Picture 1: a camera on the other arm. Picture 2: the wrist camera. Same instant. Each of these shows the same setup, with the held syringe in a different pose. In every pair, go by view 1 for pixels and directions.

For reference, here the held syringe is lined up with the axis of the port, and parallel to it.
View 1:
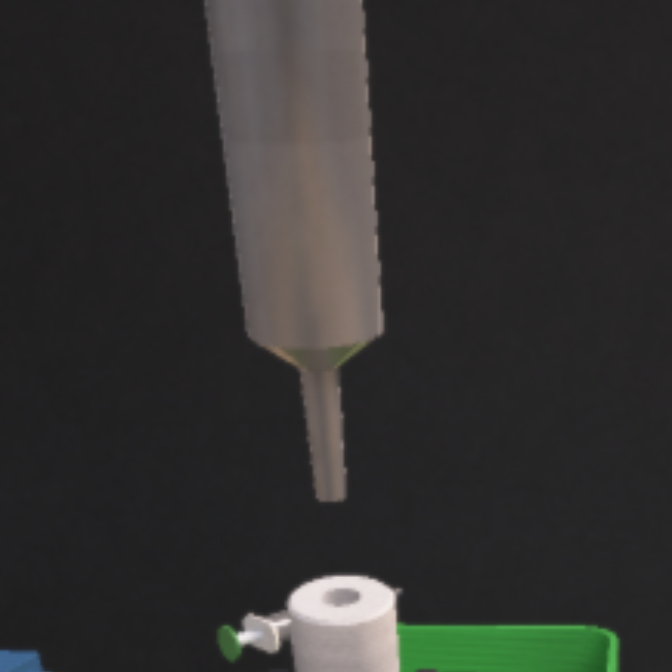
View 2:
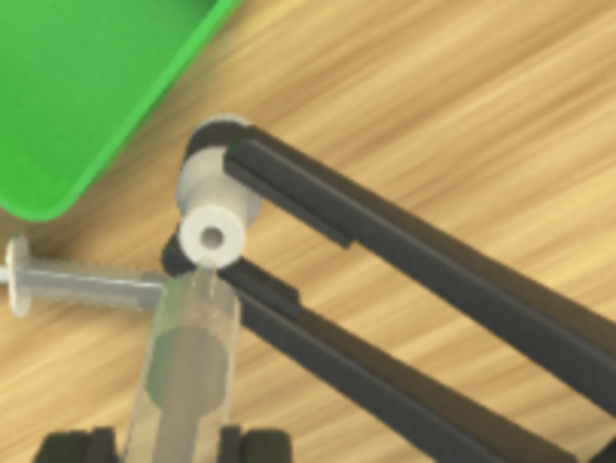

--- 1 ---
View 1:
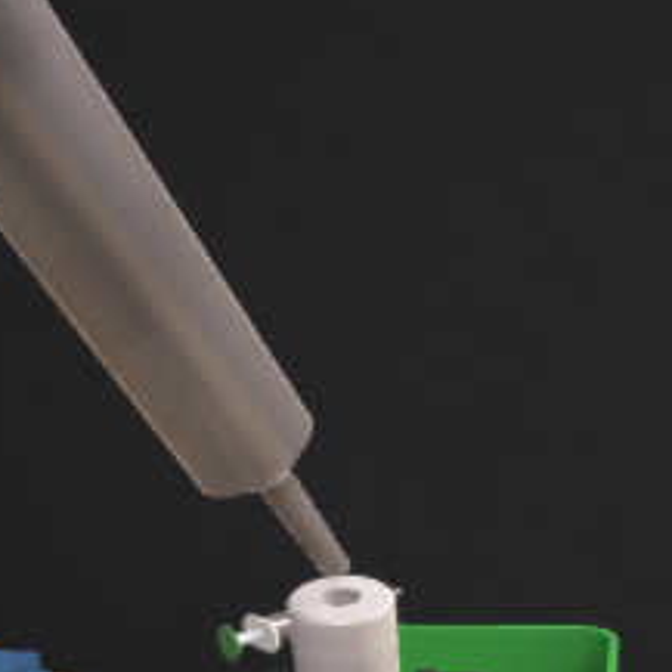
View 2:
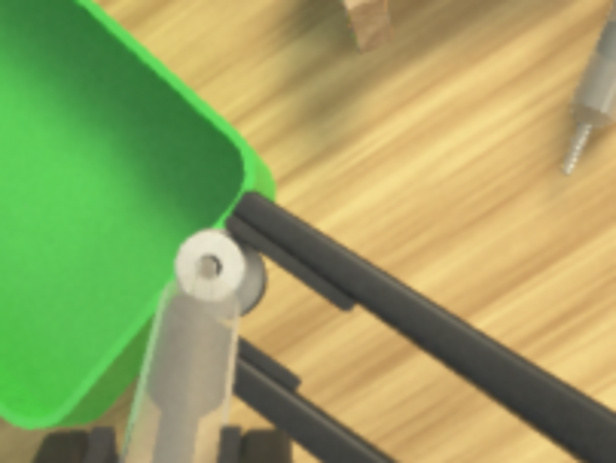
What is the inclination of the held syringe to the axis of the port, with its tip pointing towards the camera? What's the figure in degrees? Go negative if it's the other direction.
-12.8

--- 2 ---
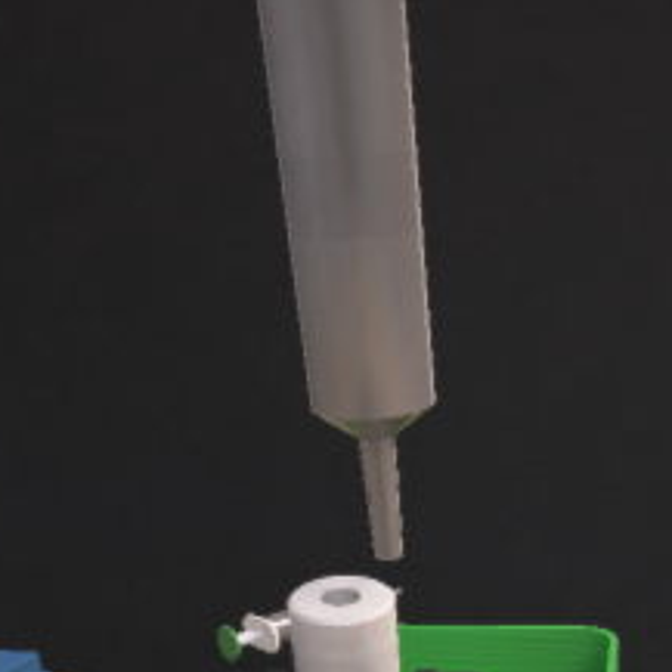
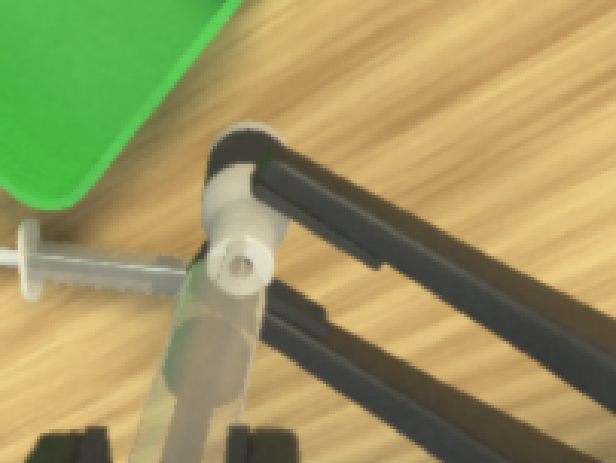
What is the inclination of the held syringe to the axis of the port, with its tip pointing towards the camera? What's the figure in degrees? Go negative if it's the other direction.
3.9
